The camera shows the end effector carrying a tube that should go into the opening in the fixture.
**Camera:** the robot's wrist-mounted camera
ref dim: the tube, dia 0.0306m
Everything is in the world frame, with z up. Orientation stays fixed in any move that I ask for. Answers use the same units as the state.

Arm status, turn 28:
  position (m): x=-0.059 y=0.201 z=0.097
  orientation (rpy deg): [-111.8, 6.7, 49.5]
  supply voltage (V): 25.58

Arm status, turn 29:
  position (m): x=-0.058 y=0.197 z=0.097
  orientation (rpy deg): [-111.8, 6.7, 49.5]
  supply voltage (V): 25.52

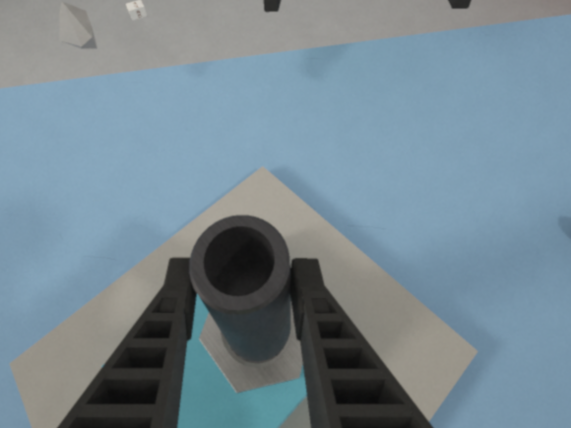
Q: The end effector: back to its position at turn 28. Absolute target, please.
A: x=-0.059 y=0.201 z=0.097

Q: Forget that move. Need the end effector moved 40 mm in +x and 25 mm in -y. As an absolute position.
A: x=-0.018 y=0.172 z=0.097
